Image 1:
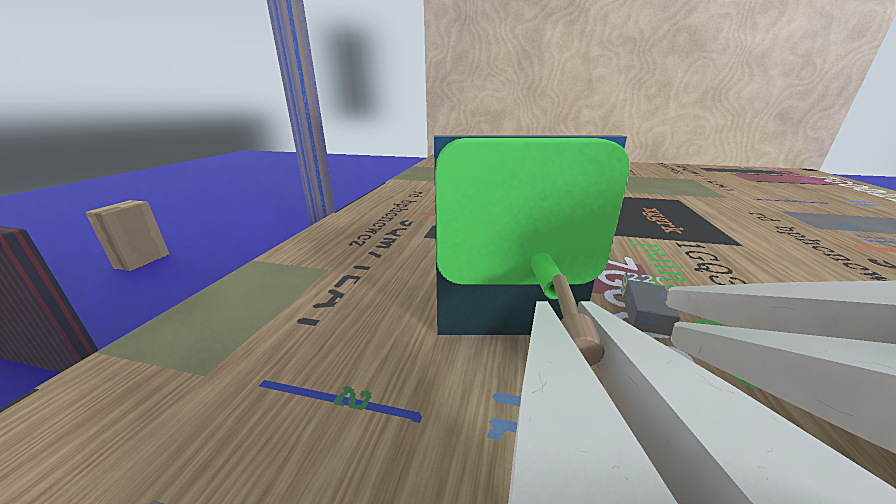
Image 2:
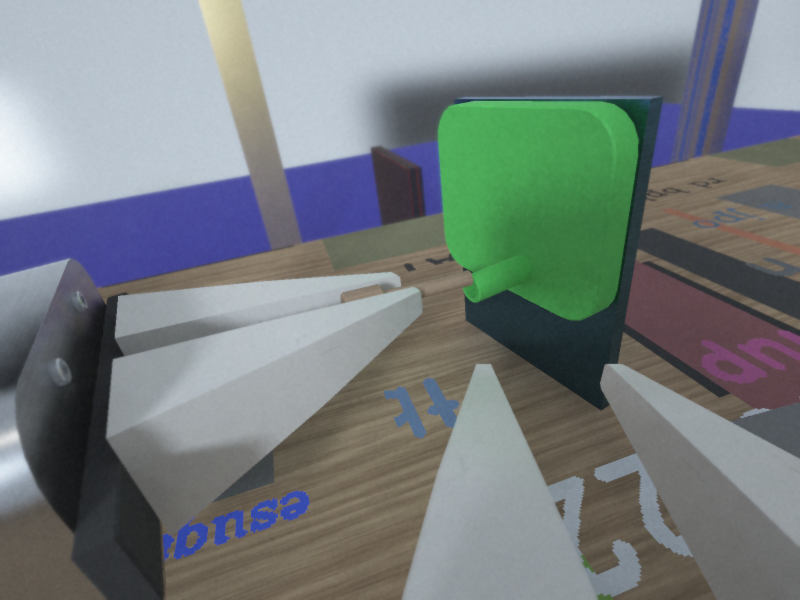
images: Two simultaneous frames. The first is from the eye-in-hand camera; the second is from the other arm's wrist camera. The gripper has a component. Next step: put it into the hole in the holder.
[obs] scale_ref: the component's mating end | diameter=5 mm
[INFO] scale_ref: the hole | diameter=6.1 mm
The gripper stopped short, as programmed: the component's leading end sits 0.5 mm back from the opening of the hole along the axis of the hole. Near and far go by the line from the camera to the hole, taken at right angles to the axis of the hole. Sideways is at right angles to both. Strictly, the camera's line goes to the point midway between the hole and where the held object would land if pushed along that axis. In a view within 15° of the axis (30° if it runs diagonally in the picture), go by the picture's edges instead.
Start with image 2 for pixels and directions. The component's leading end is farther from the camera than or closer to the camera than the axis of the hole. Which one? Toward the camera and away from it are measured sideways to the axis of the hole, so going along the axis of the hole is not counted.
Closer
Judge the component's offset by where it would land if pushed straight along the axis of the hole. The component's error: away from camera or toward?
Toward the camera.
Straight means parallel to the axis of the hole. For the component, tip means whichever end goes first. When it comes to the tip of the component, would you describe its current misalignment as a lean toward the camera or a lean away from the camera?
Toward
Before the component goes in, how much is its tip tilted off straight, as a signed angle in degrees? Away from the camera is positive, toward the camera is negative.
-6°
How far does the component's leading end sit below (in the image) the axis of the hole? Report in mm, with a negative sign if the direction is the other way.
-3.6
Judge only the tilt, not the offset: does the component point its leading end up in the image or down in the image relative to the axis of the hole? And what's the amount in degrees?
Down, 7°
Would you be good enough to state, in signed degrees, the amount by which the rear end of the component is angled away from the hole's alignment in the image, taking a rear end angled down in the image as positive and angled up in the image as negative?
-7°
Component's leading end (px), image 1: (559,279)
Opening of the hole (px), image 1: (556,289)
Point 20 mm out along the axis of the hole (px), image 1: (574,322)
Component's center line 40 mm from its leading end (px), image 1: (583,349)
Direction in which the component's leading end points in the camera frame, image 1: [0.15, -0.39, 0.91]
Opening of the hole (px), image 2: (470,289)
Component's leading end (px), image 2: (469,277)
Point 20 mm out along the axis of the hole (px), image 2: (419,310)
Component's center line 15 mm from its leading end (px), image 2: (426,288)
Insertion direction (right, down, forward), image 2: [0.86, -0.34, 0.38]
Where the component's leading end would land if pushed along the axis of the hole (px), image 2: (470,277)
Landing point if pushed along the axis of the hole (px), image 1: (558,279)
